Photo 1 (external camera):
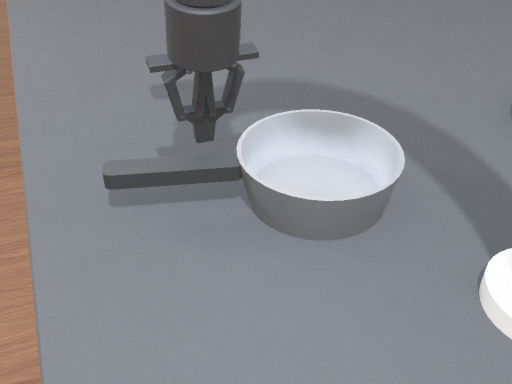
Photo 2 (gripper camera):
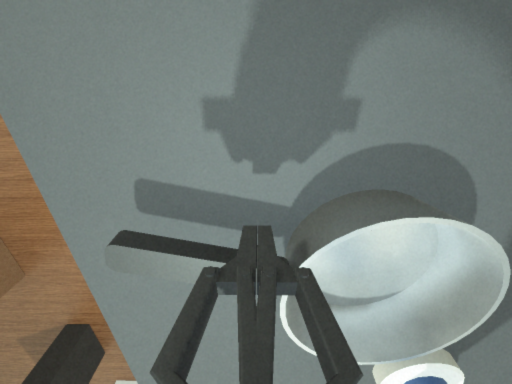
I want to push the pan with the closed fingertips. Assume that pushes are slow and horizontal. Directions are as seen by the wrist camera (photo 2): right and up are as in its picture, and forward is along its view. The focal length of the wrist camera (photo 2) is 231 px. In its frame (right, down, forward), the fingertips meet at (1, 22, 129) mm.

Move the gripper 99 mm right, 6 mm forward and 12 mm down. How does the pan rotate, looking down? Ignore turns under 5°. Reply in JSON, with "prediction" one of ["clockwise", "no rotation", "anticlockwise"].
{"prediction": "clockwise"}
